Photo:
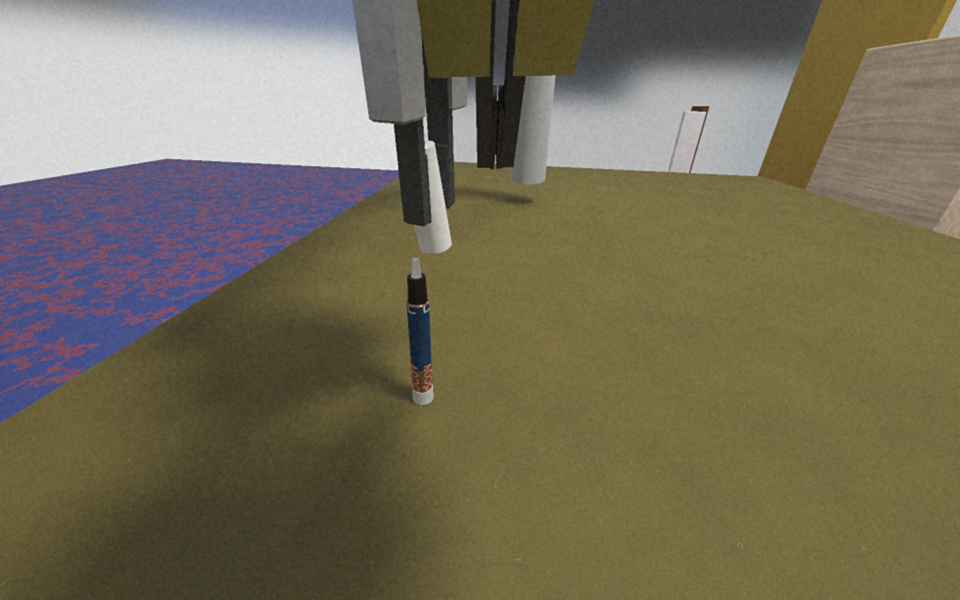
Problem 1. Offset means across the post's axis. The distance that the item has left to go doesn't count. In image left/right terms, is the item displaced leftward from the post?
No
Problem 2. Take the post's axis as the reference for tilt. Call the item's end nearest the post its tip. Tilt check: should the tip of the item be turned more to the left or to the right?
left
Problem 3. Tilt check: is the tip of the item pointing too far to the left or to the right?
right
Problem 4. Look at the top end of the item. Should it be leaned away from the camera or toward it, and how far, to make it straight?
Away from the camera, 8 degrees
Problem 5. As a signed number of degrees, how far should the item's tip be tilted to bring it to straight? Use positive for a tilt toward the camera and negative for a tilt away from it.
+8°
